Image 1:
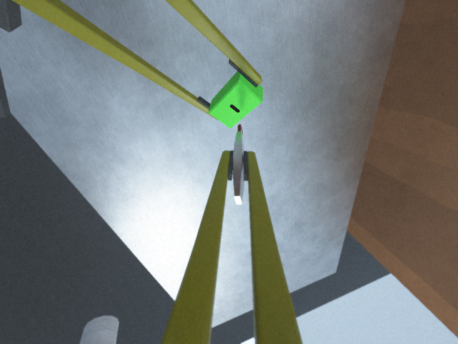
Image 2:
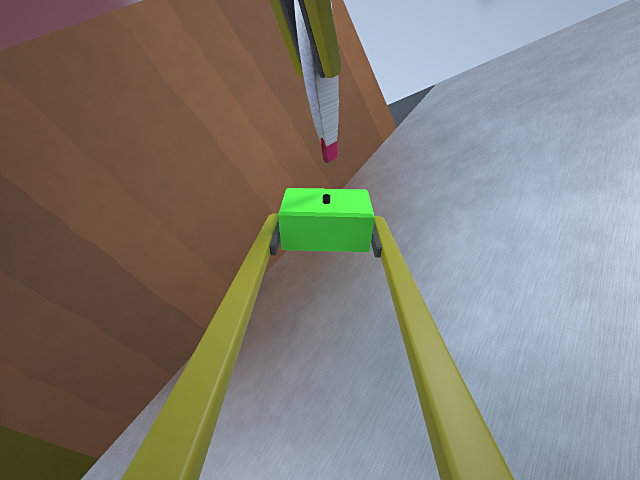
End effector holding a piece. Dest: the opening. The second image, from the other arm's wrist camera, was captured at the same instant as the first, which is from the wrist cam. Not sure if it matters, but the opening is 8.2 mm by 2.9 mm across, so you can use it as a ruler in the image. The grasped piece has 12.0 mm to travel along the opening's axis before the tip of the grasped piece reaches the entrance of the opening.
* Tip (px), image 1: (240, 128)
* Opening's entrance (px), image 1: (234, 108)
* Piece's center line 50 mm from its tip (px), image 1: (238, 188)
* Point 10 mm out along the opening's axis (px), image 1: (233, 118)
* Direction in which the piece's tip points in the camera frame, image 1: [0.04, -0.74, 0.67]
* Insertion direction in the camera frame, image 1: [0.10, -0.82, 0.56]
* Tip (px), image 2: (331, 159)
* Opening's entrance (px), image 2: (326, 198)
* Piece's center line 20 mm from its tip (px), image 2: (324, 98)
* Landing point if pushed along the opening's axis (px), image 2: (330, 190)
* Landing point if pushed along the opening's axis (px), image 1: (241, 116)
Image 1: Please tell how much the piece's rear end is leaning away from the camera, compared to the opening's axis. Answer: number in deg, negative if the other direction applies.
-8.0
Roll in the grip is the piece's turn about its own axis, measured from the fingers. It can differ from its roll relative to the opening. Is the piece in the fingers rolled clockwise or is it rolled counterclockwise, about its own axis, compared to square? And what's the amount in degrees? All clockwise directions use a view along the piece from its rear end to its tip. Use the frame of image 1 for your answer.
Counterclockwise, 11.7 degrees
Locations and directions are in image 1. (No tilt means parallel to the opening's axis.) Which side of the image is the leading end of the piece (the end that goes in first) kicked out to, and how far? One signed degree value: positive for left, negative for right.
2.7°
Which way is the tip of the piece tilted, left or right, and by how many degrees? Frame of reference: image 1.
Left, 2.7 degrees
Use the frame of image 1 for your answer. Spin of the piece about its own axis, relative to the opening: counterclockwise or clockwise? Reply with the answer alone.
Clockwise
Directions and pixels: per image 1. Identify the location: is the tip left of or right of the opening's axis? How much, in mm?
Right, 5.4 mm
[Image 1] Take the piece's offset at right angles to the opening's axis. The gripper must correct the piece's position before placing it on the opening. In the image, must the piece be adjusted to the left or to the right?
To the left
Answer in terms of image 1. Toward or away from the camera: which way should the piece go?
Toward the camera
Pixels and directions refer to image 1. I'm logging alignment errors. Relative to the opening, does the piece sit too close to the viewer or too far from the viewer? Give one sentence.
It sits too far from the viewer.
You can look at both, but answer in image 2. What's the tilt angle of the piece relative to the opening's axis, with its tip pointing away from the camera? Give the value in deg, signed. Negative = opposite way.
2.5
